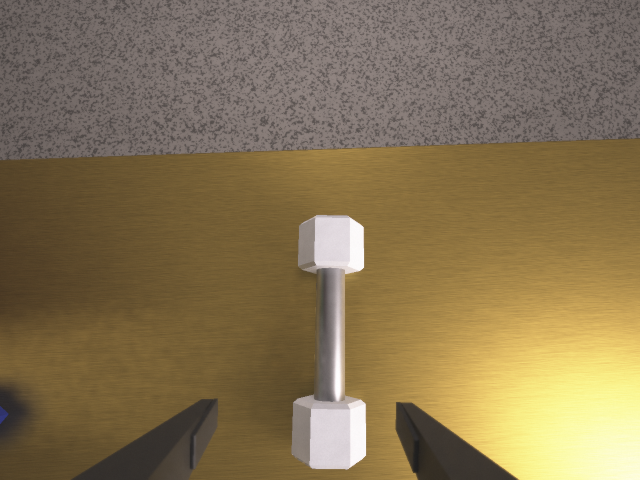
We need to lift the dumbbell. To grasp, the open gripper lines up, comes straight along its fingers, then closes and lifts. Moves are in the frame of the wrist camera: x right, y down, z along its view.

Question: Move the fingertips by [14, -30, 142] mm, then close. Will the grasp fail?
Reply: Yes
